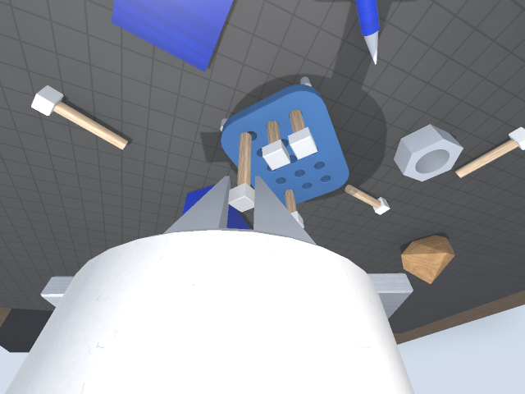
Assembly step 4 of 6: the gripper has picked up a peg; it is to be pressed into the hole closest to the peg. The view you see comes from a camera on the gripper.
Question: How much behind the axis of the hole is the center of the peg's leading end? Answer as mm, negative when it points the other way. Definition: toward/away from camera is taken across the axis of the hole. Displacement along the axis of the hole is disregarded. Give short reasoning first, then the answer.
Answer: Tip at (245, 137), hole at (250, 136)
Gap along the axis ≈ 2.5 mm
Pushed straight in, it lands at (245, 134)
Its miss has a component of 2.1 px toward the viewer
Scale that way ≈ 1.47 px/mm
Offset = 2.1 / 1.47 = 1.4 mm
Answer: -1.4
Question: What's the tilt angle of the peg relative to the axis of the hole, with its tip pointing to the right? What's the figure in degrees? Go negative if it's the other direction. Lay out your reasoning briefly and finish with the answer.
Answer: Tip at (245, 137)
30 mm back along its center line: (244, 178)
If it were straight, that would be at (245, 172)
The difference has a component of 1.4 px to the left
At about 2.04 px/mm, that's 1.4 / 2.04 = 0.7 mm
Its tail end leans asin(0.7 / 30) = 1° that way, so its tip points to the right
Answer: 1
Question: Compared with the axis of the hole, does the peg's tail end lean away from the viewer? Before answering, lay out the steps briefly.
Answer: Tip at (245, 137)
30 mm back along its center line: (244, 178)
If it were straight, that would be at (245, 172)
The difference has a component of 5.7 px away from the viewer
At about 1.49 px/mm, that's 5.7 / 1.49 = 3.8 mm
Its tail end leans asin(3.8 / 30) = 7° that way, so its tip points toward the viewer
Answer: yes
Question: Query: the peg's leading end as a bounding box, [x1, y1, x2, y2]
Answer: [239, 132, 251, 141]
